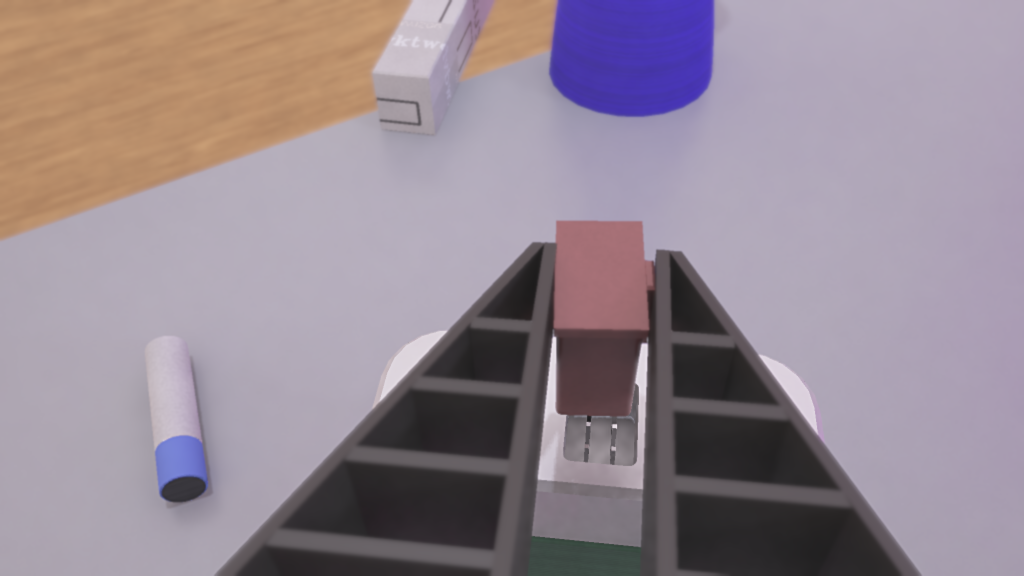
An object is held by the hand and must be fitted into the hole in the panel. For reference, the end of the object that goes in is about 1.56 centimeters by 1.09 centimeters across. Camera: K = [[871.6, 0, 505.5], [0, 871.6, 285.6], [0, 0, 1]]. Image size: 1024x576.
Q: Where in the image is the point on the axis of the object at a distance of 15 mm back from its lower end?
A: (596, 313)
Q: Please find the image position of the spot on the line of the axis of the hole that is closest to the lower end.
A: (605, 371)
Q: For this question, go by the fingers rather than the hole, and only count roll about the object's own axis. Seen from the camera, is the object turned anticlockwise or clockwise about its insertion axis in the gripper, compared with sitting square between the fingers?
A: Anticlockwise
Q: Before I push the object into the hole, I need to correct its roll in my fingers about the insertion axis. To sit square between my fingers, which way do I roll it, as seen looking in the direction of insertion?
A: Clockwise
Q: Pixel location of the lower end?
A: (592, 369)
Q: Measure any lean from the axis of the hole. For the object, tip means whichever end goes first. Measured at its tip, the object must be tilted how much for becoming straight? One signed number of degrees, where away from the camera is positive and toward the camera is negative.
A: -7°
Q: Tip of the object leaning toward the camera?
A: No
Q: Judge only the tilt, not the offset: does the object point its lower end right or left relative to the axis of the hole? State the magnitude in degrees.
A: Left, 1 degree
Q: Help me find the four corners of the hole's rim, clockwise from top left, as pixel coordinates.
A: (570, 376), (639, 382), (636, 467), (561, 460)
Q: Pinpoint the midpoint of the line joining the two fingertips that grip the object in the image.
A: (604, 276)
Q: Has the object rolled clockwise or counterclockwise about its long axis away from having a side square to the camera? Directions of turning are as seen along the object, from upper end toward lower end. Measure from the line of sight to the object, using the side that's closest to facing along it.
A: Counterclockwise
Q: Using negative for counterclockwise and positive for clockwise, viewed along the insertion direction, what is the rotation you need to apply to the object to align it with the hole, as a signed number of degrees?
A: +4°
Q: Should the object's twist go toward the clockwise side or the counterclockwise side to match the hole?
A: clockwise
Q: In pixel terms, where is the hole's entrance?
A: (602, 419)
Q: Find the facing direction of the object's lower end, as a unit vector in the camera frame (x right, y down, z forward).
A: [0.04, 0.59, 0.81]
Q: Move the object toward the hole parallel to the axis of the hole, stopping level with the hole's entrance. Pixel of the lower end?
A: (589, 418)
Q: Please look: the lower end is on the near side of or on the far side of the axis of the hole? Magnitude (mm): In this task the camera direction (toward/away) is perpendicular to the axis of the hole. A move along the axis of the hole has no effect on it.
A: 0.0 mm
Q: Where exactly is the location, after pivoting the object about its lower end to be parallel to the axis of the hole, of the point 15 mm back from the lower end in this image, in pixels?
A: (596, 302)
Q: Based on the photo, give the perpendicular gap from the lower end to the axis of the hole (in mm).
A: 2.0 mm
